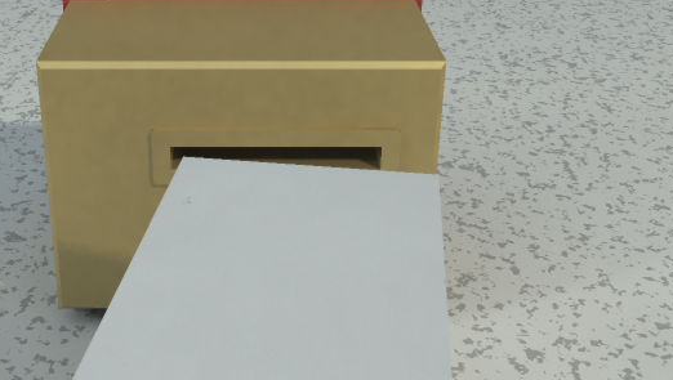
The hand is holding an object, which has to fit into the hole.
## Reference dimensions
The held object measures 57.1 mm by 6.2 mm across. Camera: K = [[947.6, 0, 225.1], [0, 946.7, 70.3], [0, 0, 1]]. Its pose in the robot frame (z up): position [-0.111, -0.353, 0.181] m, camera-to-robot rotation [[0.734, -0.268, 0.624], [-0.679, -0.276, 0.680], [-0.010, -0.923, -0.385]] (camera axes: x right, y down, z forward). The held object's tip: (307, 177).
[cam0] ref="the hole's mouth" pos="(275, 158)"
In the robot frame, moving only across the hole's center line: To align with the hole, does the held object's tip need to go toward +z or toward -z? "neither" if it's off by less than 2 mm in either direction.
-z
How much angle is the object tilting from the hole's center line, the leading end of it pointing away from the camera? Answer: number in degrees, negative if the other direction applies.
+2
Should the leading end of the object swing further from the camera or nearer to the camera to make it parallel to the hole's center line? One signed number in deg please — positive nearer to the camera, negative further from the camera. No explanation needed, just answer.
+2
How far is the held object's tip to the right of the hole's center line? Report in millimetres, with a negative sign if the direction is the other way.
+7.6
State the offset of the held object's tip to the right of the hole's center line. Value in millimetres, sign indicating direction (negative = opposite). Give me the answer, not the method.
+7.6
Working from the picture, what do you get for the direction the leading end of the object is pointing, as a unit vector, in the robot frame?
[0.80, 0.60, -0.03]
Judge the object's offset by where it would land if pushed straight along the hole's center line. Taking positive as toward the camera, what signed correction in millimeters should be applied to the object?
-17.8 mm
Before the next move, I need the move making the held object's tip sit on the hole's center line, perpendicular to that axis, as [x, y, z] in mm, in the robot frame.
[-4.3, 4.2, -18.4]
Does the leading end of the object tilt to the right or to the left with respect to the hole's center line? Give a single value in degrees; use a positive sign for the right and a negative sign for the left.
+9
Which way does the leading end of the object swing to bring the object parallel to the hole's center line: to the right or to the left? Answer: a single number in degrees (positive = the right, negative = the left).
-9
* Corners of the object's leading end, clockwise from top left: (183, 156), (438, 174), (436, 199), (184, 180)
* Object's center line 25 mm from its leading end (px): (295, 234)
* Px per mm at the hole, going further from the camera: 3.2
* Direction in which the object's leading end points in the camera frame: [0.18, -0.35, 0.92]
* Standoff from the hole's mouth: 43.9 mm
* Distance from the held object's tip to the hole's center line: 19.3 mm
